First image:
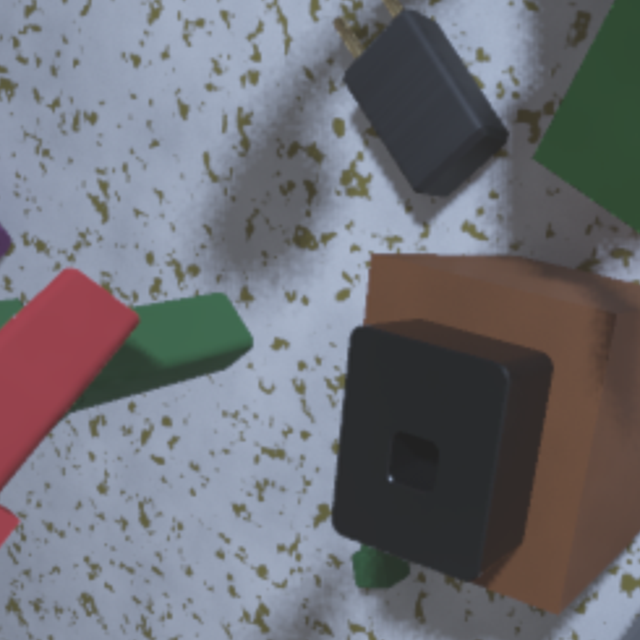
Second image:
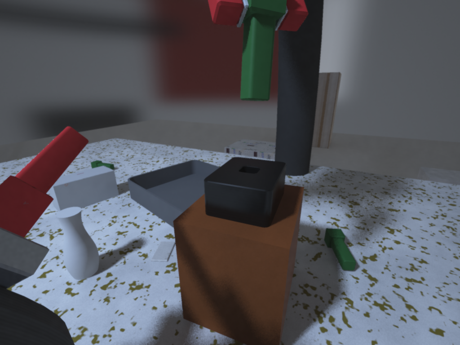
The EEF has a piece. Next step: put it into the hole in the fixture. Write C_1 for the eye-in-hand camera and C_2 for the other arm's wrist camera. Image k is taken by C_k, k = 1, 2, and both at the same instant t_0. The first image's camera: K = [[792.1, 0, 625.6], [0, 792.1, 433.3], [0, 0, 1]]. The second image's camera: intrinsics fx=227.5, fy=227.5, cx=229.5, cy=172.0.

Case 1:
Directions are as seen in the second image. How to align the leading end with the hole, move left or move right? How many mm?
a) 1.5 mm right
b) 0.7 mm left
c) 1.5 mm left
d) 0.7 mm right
c

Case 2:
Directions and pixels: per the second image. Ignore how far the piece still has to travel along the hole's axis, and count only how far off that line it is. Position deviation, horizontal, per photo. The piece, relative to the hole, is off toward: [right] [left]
Right

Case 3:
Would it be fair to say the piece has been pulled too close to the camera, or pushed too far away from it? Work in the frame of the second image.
pulled

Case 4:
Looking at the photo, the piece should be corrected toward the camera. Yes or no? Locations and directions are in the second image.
No

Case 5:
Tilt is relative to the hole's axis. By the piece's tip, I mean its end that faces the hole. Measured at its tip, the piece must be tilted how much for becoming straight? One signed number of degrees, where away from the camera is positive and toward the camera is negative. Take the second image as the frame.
+5.7°

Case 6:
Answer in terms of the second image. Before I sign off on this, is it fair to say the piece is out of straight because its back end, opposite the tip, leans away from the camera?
Yes

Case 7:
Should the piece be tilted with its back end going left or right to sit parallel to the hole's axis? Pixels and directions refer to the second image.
Left

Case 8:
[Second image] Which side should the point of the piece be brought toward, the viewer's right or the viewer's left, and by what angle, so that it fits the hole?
The viewer's right, 1.7°

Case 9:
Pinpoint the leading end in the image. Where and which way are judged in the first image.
[224, 331]

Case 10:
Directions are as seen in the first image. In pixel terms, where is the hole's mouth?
[412, 462]

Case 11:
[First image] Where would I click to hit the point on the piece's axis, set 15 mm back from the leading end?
[141, 349]

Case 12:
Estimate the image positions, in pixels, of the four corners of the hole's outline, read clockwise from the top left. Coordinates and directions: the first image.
[392, 430], [439, 445], [432, 495], [386, 480]

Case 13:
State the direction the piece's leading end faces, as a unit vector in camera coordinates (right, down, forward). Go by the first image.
[0.35, -0.30, 0.89]

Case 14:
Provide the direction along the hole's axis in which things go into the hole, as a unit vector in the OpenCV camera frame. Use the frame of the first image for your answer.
[0.33, -0.20, 0.92]

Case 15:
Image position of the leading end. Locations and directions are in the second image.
[254, 100]

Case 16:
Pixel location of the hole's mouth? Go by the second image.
[249, 169]

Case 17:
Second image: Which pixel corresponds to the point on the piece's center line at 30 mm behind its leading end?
[259, 21]

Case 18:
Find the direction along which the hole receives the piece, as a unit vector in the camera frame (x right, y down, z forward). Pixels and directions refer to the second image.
[0.00, 0.94, 0.35]

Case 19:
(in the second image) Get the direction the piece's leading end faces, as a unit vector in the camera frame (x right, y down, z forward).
[-0.04, 0.96, 0.26]

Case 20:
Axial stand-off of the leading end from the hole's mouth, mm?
43.5 mm

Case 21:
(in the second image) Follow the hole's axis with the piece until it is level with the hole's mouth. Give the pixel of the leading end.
[251, 191]

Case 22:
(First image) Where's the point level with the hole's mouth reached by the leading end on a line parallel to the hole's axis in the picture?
[387, 314]
